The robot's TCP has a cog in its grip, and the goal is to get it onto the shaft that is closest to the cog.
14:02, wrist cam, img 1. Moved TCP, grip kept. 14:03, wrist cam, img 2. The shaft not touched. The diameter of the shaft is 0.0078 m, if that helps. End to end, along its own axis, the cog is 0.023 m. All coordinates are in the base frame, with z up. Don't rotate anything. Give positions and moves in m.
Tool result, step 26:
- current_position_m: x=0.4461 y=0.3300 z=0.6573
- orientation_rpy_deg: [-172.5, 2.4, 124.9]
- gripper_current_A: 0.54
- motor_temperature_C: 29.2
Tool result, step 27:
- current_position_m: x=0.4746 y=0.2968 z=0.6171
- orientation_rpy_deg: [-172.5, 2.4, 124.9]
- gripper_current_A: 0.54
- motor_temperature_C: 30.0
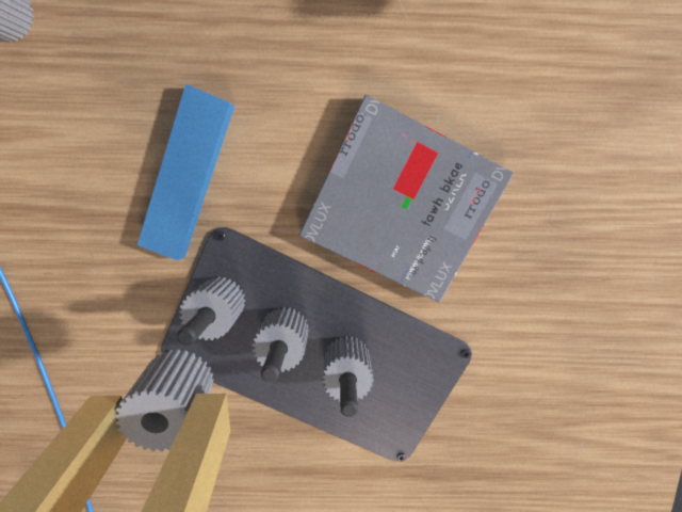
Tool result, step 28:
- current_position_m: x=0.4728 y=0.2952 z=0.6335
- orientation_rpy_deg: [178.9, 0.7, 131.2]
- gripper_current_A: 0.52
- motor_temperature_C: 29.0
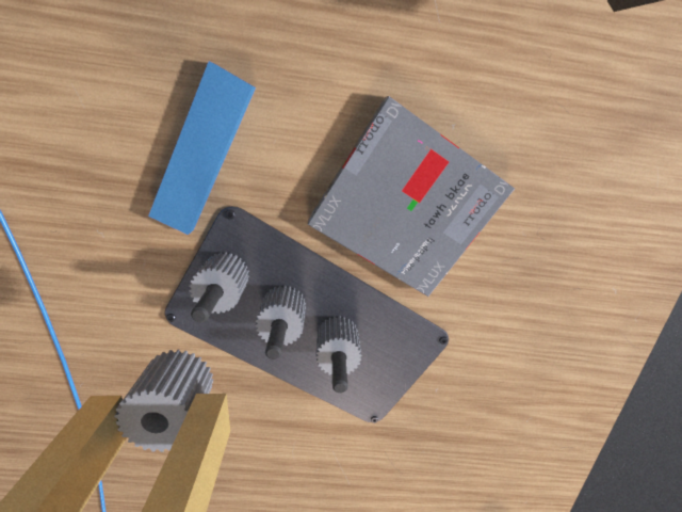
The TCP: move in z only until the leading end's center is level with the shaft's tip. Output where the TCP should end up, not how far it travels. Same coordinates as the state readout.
x=0.4728 y=0.2952 z=0.6075
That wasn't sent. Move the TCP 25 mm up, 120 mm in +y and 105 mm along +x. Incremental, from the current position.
x=0.1050 y=0.1200 z=0.0250
